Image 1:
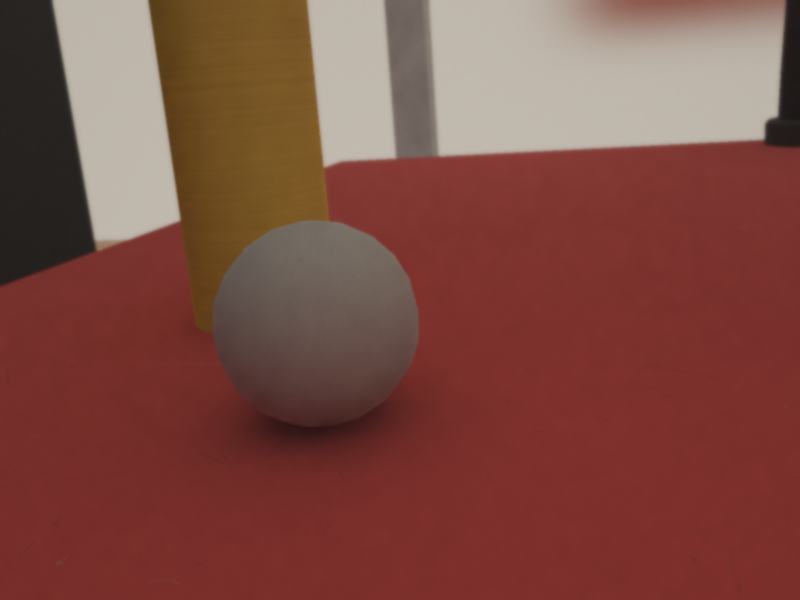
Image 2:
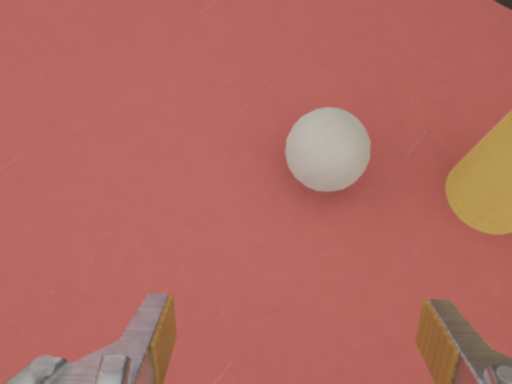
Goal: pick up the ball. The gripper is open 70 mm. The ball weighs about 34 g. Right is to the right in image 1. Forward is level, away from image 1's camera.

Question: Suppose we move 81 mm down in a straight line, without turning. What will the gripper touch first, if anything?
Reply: Nothing
